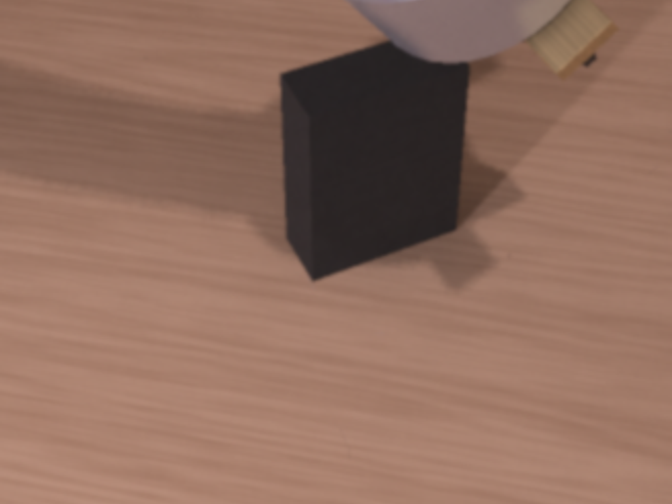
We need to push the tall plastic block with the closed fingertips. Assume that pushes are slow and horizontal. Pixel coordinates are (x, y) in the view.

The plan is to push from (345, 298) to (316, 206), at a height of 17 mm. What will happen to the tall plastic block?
It slides, and turns clockwise by about 40° (seen from above).
